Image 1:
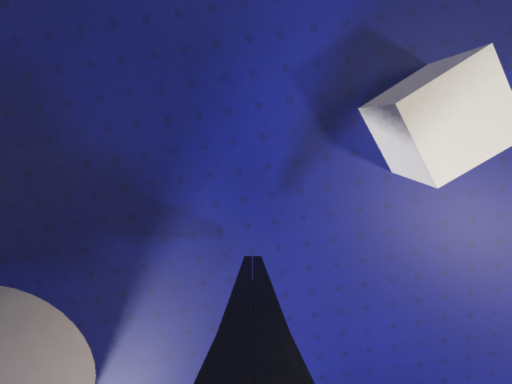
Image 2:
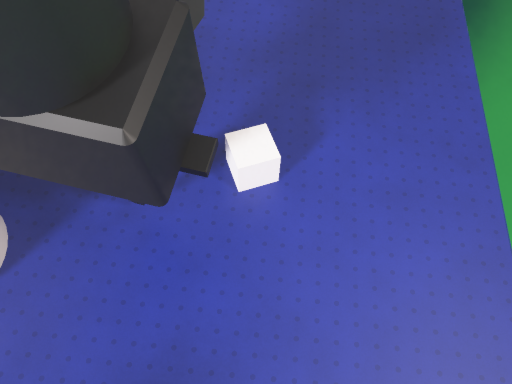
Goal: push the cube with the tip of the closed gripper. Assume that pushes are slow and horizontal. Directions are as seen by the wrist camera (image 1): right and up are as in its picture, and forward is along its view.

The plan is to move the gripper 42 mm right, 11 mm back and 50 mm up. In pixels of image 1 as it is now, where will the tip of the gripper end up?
(390, 104)

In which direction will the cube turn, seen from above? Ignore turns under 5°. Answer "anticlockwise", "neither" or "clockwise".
clockwise
